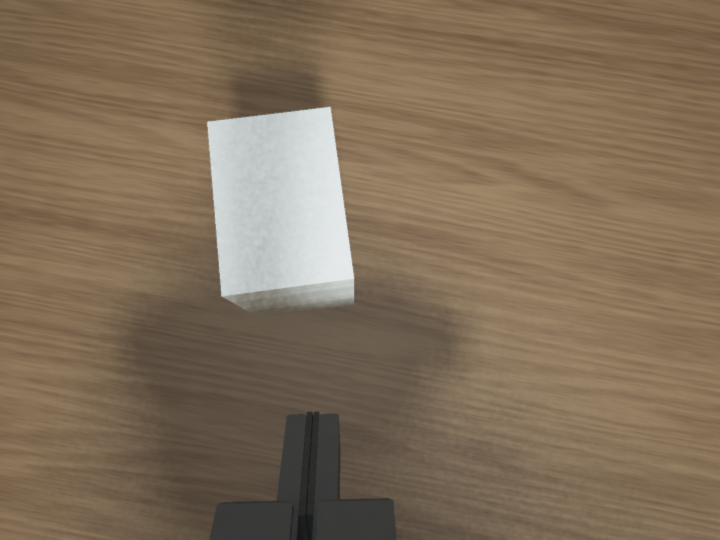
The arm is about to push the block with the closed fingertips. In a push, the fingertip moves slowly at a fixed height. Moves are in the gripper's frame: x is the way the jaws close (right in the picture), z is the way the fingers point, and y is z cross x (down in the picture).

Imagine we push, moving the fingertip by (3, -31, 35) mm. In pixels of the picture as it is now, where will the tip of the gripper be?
(324, 242)

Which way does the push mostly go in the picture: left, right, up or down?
up

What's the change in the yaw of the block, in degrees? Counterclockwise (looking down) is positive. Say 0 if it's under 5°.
11

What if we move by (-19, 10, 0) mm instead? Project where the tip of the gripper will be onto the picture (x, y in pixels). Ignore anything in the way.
(242, 454)

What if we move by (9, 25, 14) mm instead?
(352, 441)

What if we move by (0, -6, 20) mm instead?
(317, 353)

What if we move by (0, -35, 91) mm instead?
(322, 147)

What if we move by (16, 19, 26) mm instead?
(374, 393)
